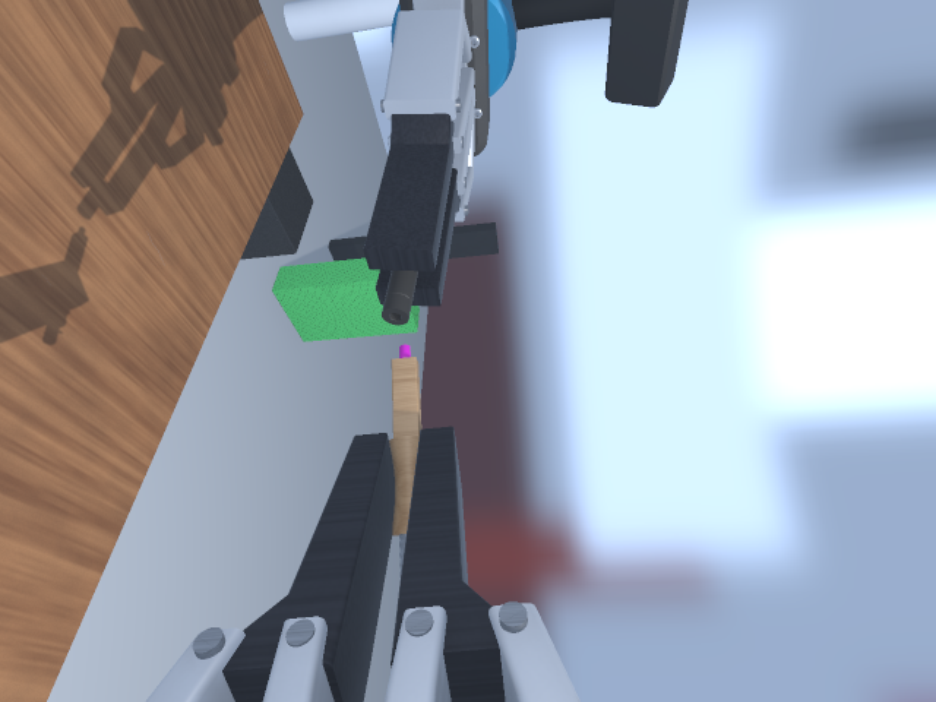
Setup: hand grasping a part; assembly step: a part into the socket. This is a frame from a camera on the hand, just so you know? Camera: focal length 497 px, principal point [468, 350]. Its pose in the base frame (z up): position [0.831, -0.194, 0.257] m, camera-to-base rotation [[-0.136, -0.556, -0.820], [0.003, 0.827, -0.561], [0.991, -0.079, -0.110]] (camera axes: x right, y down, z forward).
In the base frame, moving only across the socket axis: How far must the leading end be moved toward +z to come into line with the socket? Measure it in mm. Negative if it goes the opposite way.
-4

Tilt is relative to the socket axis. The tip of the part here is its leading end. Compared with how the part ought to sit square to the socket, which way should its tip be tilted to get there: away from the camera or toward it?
Away from the camera

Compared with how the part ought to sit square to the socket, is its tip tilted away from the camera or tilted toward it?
Toward it

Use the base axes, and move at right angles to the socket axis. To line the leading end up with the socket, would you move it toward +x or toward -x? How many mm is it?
3 mm +x

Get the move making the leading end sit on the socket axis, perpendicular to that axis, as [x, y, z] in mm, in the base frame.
[2.9, -0.4, -4.0]

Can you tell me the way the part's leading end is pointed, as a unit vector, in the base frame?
[0.20, -0.98, -0.05]

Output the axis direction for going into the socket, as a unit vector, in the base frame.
[0.00, -1.00, 0.09]

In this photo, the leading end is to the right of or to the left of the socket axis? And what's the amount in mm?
5 mm right

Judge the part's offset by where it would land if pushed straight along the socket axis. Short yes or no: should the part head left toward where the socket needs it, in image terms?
Yes

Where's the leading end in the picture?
[404, 346]

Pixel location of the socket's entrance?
[395, 316]

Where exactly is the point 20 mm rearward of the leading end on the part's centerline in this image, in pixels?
[406, 407]

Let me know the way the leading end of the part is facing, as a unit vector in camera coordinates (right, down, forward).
[-0.08, -0.92, 0.39]

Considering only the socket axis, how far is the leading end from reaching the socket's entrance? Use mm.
10 mm

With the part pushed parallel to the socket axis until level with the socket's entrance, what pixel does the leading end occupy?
[409, 322]

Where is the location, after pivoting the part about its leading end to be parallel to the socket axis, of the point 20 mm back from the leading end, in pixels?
[393, 402]

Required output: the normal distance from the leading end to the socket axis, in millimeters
5
